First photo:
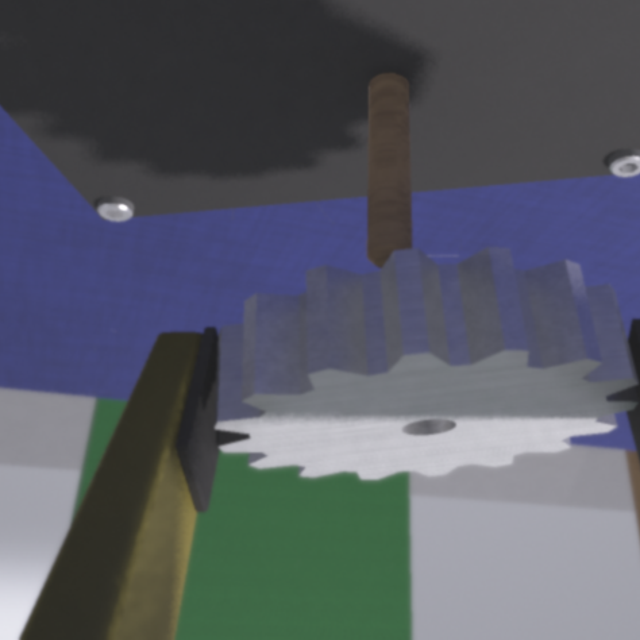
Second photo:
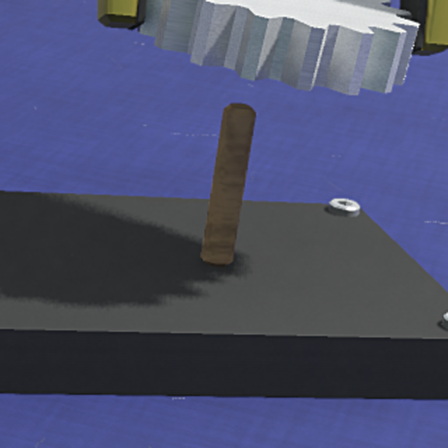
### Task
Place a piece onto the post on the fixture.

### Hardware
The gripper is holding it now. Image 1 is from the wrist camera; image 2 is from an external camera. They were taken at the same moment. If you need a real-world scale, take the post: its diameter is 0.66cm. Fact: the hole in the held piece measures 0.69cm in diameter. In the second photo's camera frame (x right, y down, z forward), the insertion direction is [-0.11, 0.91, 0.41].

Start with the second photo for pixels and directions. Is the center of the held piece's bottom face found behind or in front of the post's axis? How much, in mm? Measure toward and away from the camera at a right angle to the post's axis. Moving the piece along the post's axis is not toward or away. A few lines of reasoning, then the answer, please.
The second photo: leading end at (269, 51), post at (240, 105)
The first photo: leading end at (419, 338), post at (389, 263)
Let g be the gap along the axis, d the offset away from the second photo's camera, and s the offset to the right in the second photo
s ≈ 3.8 mm
In the second photo it looks 11.0 mm out along the axis: 0.97 g + 0.25 d = 11.0
In the first photo it looks 9.9 mm out along the axis: 0.9 g - 0.44 d + 0.08 s = 9.9
Solving: g = 11.1 mm, d = 0.9 mm
So: 0.9 mm behind
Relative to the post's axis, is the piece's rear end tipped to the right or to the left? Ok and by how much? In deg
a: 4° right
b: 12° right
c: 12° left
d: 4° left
a
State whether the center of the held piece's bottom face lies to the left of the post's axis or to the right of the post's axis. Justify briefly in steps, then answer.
Leading end at (269, 51), post at (240, 105)
Gap along the axis ≈ 11.1 mm
Pushed straight on, it lands at (260, 107)
Its miss has a component of 19.7 px to the right
Scale that way ≈ 5.13 px/mm
Offset = 19.7 / 5.13 = 3.8 mm
So: Right
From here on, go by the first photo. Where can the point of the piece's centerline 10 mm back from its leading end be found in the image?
(427, 415)
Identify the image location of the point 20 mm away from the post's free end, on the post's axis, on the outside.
(390, 406)
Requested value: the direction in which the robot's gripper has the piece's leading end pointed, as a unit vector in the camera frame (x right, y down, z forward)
[-0.08, -0.81, 0.58]
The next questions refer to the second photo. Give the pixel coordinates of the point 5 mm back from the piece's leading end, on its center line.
(275, 26)
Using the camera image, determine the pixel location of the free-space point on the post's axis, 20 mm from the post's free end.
(256, 4)
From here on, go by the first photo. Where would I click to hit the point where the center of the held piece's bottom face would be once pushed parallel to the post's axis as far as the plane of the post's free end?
(417, 262)
